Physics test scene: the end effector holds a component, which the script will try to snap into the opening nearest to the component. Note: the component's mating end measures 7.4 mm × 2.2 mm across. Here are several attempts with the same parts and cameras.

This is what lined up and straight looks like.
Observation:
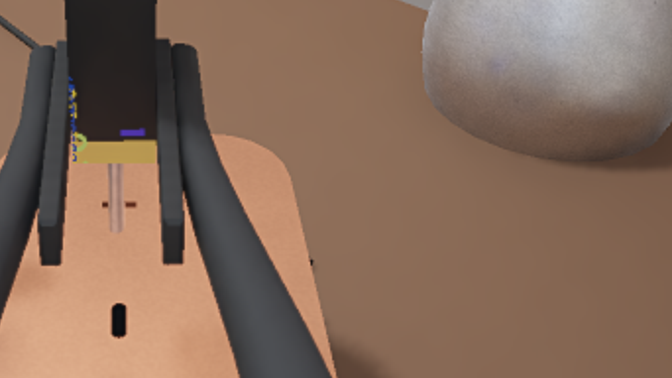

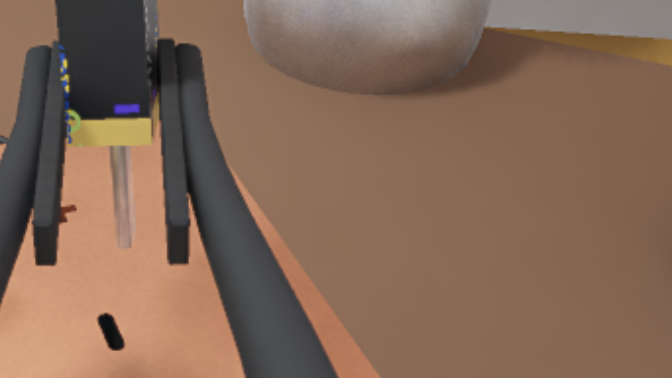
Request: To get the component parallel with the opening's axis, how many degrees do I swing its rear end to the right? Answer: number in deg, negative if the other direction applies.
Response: 2.6
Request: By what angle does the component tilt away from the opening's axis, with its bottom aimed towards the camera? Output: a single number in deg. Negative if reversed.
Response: 16.8
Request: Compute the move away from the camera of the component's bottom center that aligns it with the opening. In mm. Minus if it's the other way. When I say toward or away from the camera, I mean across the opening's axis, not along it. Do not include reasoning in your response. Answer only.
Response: -3.6
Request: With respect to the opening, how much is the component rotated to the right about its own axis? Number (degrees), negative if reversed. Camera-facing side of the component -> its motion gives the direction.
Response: -24.0
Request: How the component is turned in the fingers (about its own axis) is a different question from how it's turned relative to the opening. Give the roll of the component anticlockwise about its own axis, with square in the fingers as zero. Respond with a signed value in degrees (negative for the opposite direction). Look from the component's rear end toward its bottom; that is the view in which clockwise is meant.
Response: -6.1

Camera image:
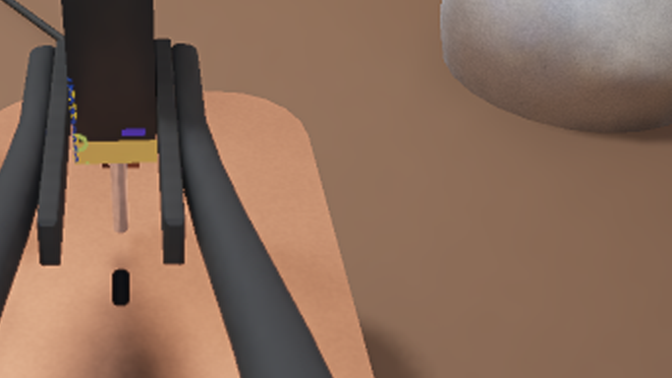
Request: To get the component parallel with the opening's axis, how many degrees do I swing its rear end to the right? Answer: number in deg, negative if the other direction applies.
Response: 1.4
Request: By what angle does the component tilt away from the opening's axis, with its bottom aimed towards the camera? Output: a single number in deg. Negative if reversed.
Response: 0.0
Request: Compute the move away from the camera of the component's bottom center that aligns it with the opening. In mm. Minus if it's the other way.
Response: -9.1
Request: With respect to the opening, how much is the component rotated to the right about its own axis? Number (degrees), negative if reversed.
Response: 0.0
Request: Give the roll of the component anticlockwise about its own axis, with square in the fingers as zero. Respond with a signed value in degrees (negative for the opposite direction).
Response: 0.0

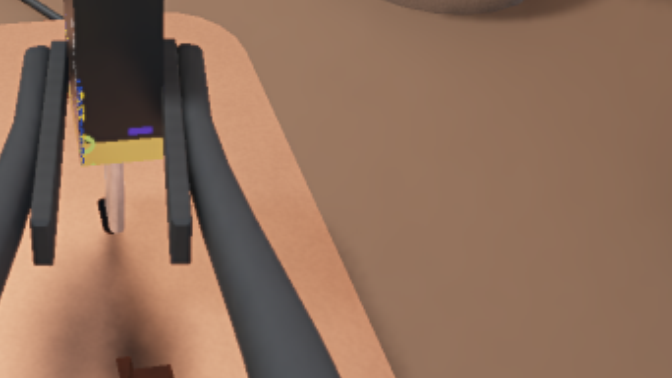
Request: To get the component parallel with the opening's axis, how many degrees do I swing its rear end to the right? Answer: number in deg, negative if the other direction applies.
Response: 3.2
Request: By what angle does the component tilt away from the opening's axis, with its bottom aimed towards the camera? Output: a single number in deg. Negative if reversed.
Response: 7.1
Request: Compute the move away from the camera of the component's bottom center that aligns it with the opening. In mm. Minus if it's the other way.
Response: 3.6
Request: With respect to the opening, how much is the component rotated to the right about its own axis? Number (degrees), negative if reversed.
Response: -3.1
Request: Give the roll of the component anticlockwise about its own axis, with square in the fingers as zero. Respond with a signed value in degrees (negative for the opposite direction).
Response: 7.6

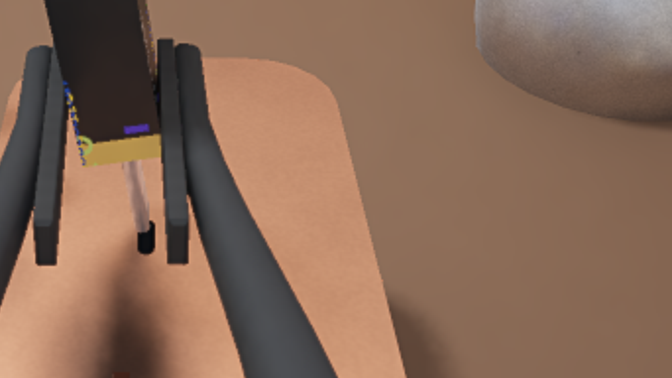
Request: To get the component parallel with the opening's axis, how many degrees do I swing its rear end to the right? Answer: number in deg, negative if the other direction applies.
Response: 9.1
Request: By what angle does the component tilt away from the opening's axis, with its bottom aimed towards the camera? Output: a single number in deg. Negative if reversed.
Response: 0.5
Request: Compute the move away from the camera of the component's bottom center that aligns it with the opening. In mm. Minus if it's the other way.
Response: -2.6
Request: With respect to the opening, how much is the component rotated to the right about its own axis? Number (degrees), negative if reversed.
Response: 2.4
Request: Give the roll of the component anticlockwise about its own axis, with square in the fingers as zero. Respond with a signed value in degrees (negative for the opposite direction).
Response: -0.1

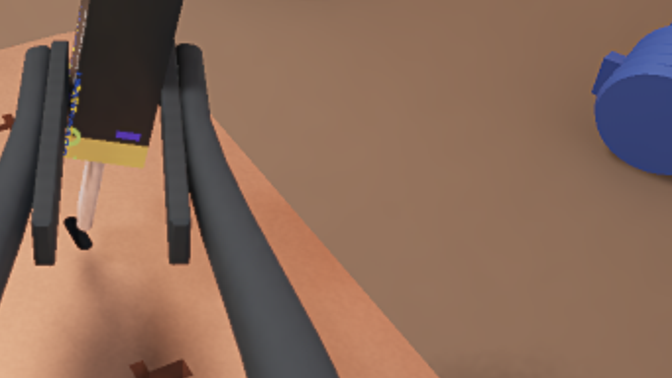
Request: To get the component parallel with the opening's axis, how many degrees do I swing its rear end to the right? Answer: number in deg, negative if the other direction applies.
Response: -10.8
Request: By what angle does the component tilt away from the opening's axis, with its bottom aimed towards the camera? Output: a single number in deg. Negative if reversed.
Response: 3.7
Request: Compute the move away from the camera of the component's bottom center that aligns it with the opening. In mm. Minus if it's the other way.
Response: 2.2
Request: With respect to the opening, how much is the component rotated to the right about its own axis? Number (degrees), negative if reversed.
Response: -25.0
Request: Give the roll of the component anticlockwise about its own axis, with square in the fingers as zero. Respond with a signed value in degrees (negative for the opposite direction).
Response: 0.4

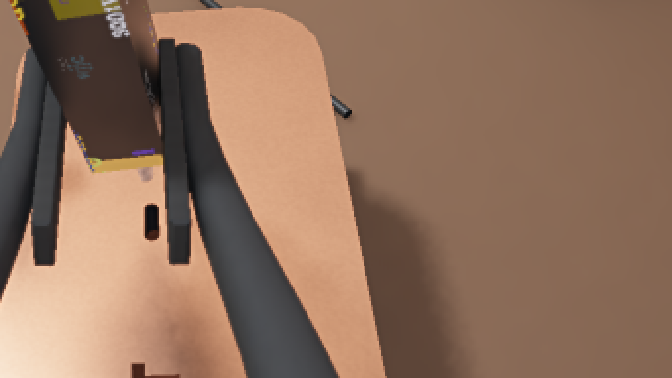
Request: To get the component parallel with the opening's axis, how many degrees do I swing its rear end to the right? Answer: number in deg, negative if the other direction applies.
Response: 6.0
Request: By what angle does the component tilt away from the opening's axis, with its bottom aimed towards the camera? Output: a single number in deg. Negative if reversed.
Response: -13.9
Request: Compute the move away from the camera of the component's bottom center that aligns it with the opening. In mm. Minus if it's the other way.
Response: -2.5
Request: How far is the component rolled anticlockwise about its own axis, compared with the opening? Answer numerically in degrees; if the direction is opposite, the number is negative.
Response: 0.8
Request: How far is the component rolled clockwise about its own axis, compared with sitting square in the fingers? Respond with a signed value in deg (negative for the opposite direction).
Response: -2.3

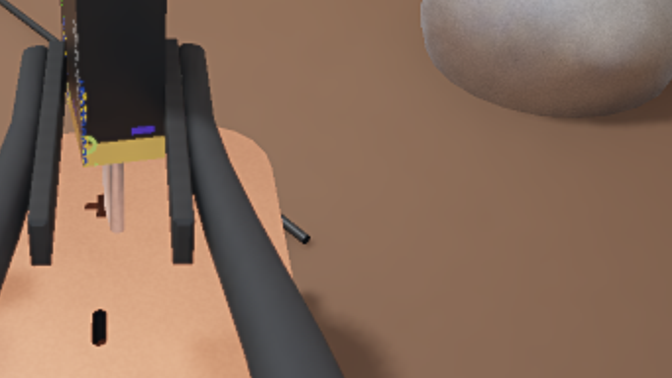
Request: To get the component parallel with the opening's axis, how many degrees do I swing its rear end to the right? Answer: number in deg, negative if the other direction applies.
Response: -4.1
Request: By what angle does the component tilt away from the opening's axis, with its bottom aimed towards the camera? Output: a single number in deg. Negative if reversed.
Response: 3.2
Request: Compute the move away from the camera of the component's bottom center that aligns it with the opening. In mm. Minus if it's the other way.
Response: 0.5
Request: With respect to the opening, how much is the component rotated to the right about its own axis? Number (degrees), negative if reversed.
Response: 9.9
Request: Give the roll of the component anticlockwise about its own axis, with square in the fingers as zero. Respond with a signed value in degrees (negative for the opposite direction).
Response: 9.9
